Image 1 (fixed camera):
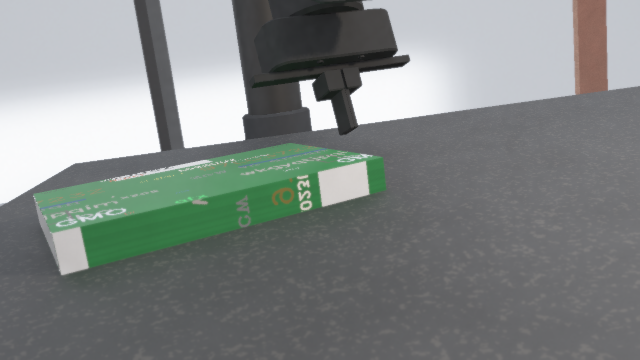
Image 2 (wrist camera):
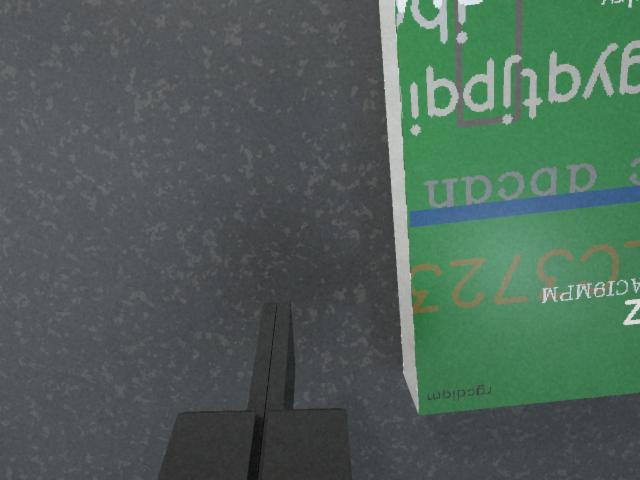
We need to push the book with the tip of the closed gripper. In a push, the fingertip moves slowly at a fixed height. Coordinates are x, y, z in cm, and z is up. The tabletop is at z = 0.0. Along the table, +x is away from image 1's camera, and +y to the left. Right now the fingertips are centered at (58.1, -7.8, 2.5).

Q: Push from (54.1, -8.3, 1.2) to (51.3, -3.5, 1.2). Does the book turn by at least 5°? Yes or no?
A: No
